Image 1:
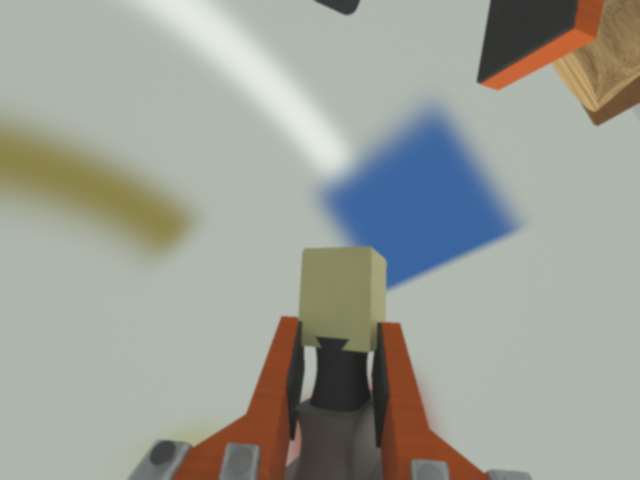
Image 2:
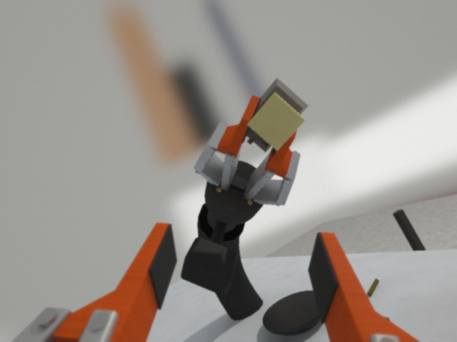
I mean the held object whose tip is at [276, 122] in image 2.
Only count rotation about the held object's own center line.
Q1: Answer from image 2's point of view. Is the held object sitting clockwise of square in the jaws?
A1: yes

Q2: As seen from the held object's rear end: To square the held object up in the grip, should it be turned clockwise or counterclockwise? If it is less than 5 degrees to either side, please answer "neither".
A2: clockwise
